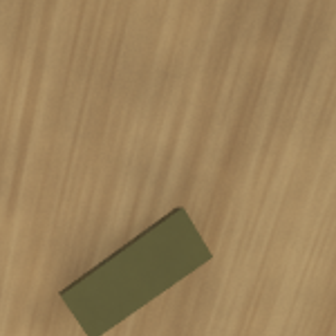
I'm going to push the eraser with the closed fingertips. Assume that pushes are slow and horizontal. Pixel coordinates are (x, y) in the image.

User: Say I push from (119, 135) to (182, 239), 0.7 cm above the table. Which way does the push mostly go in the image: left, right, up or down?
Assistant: down

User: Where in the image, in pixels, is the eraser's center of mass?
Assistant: (133, 275)

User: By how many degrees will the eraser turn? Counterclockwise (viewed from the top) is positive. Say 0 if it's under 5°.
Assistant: -30
